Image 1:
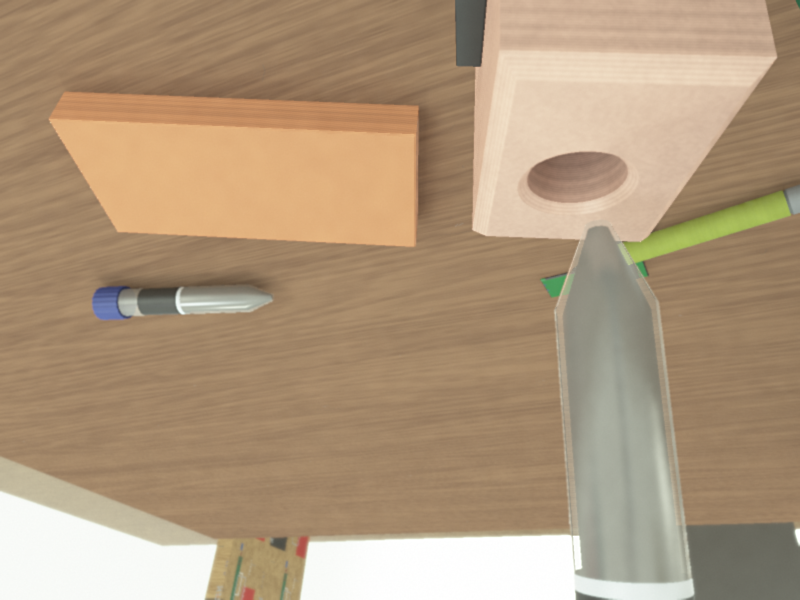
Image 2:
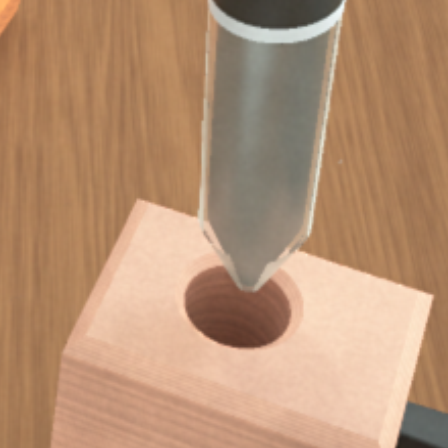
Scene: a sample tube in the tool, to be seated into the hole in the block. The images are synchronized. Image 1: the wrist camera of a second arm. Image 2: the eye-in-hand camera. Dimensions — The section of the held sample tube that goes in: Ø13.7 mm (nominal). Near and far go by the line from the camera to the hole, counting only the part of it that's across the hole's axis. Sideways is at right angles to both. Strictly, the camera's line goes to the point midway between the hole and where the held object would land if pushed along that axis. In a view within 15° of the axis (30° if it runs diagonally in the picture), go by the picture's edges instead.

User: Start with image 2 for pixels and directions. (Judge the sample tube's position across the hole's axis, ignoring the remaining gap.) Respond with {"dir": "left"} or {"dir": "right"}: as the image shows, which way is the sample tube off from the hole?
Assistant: {"dir": "right"}

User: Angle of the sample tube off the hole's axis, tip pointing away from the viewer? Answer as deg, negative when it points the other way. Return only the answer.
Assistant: +3

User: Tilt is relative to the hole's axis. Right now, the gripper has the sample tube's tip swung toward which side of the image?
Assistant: Right

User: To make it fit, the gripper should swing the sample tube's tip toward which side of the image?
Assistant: Left

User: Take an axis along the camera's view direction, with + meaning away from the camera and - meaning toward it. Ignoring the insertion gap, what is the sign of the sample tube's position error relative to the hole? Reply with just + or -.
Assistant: -
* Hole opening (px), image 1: (577, 186)
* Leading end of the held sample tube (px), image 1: (597, 224)
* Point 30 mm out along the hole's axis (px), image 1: (587, 383)
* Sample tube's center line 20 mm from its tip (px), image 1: (610, 362)
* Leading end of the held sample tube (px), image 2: (248, 281)
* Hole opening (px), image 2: (239, 299)
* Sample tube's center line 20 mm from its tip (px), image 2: (258, 175)
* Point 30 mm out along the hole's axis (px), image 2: (283, 139)
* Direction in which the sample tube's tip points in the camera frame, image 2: [0.11, 0.67, 0.73]
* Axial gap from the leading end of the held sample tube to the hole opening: 6.8 mm
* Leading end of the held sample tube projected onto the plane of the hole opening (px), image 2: (239, 313)
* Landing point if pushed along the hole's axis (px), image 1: (594, 183)

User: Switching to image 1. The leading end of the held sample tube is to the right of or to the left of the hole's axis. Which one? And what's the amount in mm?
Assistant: 2.6 mm right

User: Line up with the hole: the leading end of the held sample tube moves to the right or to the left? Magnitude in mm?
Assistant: 2.6 mm left
